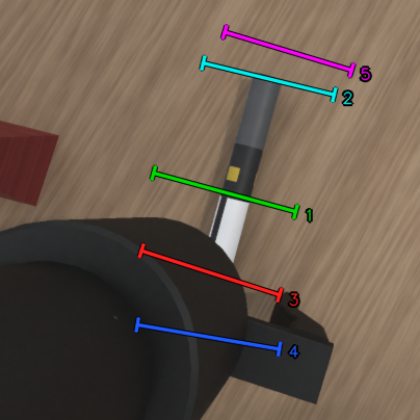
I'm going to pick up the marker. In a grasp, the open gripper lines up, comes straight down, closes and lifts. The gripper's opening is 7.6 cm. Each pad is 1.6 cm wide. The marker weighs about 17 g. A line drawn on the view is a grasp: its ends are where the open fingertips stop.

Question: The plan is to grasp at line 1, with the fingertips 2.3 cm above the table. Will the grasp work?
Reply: No
